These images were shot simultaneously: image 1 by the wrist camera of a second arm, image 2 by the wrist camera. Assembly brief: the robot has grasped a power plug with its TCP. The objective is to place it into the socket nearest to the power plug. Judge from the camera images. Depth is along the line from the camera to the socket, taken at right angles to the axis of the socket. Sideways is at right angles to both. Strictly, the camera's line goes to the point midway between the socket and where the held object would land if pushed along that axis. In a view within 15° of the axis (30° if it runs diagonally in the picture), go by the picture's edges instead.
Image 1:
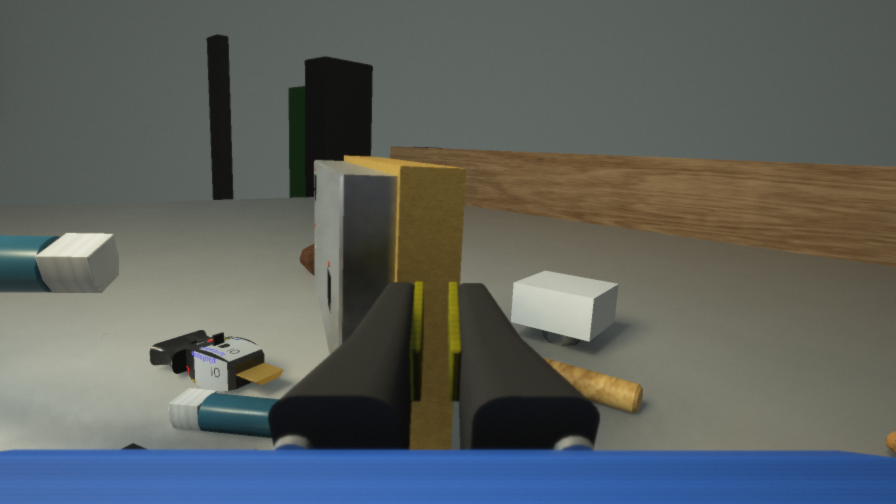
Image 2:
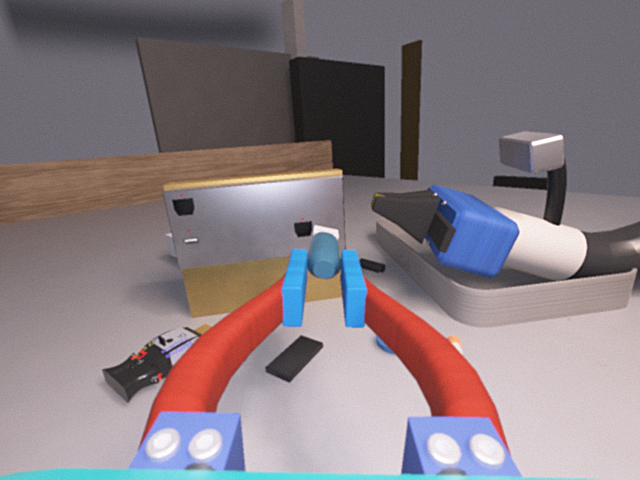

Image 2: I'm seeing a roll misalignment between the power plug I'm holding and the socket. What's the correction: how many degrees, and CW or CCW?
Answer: 15.4° CCW
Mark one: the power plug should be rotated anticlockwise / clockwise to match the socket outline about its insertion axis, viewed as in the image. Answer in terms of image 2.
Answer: anticlockwise
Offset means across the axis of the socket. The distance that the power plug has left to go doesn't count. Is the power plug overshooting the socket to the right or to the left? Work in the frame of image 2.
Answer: right
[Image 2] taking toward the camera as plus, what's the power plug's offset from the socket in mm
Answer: +8.6 mm
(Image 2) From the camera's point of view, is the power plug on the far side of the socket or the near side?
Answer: The near side
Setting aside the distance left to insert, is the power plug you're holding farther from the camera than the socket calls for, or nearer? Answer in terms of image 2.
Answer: Nearer
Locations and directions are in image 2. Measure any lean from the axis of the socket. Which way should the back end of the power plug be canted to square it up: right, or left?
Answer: It should be canted right.
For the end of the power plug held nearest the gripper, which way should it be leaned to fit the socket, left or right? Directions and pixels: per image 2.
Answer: right
